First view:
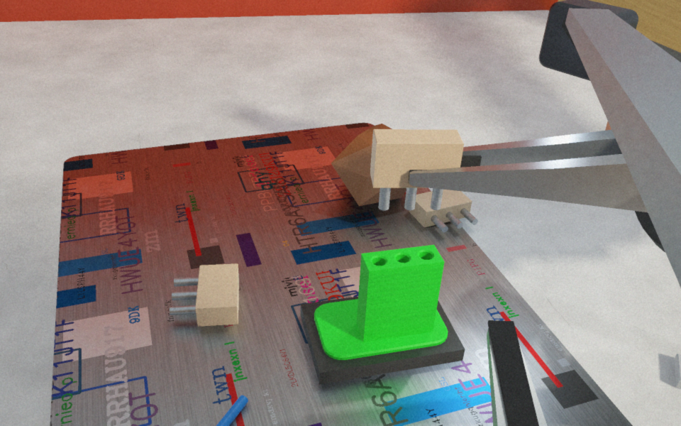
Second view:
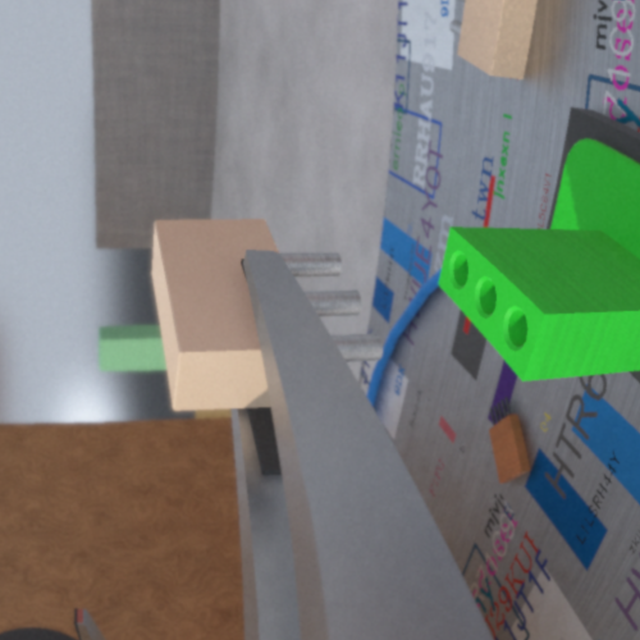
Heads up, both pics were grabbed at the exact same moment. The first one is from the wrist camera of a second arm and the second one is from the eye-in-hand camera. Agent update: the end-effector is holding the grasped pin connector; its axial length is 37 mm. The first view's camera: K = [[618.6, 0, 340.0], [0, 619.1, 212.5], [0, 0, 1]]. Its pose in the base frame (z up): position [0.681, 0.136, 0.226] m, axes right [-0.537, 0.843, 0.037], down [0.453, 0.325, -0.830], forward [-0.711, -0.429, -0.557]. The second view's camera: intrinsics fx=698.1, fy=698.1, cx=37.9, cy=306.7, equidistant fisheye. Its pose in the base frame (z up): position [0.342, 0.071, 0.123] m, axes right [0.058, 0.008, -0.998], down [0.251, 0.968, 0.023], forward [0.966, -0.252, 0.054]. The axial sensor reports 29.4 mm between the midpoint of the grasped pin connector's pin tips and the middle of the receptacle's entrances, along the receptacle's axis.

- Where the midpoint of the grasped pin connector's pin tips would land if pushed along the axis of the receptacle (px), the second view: (485, 299)
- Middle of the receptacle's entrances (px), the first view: (402, 257)
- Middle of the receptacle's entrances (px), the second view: (485, 297)
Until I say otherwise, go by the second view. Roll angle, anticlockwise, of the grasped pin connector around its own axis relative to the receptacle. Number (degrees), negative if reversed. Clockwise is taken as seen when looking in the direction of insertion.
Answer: -10
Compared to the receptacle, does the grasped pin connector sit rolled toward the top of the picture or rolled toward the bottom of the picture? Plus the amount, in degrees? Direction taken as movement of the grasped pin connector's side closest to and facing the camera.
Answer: 10° down
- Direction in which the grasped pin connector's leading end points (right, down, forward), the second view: [1.00, -0.02, -0.06]
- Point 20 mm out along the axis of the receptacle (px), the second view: (400, 299)
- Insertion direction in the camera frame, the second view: [1.00, -0.02, -0.05]
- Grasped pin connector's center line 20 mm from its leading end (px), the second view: (254, 305)
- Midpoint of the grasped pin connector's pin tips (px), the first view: (409, 207)
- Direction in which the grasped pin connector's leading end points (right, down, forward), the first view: [-0.04, 0.83, 0.56]
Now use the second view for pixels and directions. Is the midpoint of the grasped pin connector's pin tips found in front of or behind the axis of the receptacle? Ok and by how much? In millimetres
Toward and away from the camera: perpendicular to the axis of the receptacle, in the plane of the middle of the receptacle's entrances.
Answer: 0 mm
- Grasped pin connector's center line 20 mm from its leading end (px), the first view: (414, 169)
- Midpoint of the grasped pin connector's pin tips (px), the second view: (356, 303)
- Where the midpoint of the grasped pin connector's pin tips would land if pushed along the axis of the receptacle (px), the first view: (403, 258)
